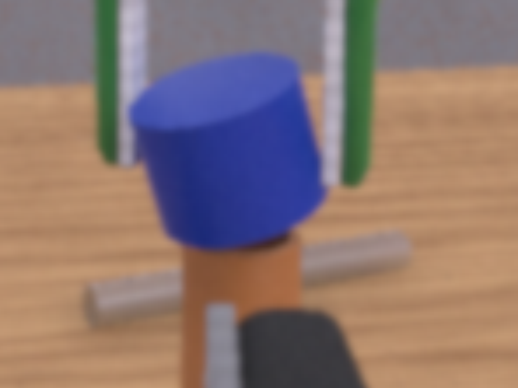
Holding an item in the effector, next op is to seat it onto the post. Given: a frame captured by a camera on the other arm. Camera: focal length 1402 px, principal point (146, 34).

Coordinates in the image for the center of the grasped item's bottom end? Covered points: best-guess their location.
(245, 206)
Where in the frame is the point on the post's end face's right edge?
(301, 235)
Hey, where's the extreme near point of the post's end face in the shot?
(241, 255)
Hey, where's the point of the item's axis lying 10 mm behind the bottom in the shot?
(221, 121)
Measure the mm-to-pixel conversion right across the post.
9.2
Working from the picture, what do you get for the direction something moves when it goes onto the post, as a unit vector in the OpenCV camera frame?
[0.00, 0.98, 0.20]
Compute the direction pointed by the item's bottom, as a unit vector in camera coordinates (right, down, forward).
[0.27, 0.92, 0.30]
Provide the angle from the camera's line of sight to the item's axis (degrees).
65°
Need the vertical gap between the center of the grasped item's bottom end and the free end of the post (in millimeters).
4.8 mm
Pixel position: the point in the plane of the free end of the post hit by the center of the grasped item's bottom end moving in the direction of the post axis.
(244, 249)
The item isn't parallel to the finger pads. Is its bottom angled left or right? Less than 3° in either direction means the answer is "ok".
Right
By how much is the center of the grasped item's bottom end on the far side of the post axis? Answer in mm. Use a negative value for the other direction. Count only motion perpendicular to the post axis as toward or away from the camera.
-4.8
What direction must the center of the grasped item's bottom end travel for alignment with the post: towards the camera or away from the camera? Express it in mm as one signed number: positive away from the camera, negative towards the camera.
4.8
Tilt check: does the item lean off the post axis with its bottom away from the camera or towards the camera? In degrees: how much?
Away, 7°
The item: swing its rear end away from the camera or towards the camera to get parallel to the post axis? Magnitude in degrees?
Away, 7°
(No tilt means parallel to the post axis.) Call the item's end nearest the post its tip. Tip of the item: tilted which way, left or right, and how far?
15° to the right
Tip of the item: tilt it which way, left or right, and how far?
15° to the left
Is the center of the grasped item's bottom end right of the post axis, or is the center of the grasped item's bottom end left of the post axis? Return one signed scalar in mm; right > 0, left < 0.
0.3
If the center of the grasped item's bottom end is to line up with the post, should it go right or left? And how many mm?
Left, 0.3 mm
